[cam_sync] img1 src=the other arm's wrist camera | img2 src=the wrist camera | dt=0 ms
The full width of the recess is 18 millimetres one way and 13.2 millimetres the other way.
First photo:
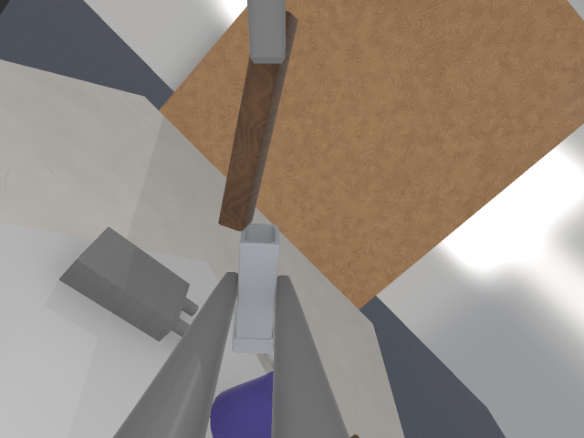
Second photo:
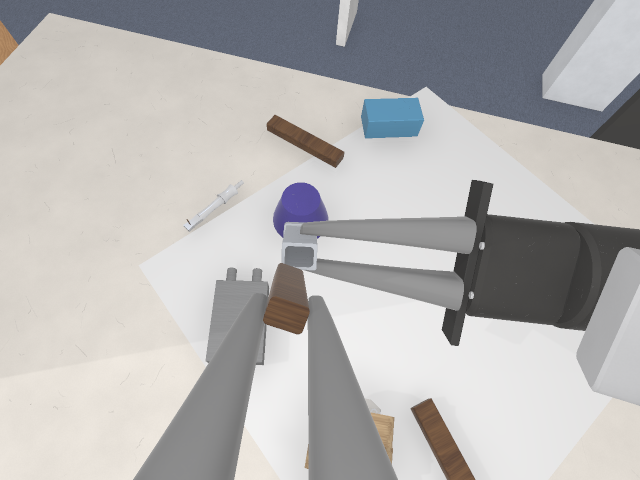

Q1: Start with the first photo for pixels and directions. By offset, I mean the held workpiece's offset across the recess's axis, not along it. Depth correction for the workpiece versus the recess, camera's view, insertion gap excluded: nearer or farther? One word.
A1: nearer
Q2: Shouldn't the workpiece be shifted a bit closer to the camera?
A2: Yes
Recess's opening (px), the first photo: (260, 233)
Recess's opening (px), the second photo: (299, 256)
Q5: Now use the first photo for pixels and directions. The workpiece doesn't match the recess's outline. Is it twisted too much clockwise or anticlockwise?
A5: clockwise
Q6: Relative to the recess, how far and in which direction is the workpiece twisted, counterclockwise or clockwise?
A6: It's twisted 17° clockwise.
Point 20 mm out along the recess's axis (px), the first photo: (263, 191)
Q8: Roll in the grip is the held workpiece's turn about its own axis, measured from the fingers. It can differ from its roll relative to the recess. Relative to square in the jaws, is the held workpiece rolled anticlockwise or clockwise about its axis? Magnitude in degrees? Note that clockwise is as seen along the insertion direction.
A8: 17 degrees clockwise
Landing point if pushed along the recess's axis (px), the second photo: (288, 273)
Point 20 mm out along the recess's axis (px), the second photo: (298, 266)
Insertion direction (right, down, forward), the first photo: [-0.10, 0.92, 0.38]
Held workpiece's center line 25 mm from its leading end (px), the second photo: (288, 283)
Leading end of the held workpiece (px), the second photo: (288, 275)
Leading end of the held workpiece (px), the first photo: (235, 221)
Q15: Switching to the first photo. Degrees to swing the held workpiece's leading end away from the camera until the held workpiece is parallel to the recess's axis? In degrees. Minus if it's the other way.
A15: -2
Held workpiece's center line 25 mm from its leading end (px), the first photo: (246, 170)
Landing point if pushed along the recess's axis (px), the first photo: (235, 226)
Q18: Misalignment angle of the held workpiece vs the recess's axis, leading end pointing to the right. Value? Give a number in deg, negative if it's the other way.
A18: -9
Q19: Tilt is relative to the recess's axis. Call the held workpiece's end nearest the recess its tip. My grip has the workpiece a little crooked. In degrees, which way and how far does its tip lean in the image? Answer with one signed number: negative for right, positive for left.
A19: 9°
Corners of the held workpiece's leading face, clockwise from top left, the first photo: (216, 223), (230, 211), (253, 219), (241, 232)
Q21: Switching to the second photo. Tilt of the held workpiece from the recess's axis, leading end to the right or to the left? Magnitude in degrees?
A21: 1 degree left
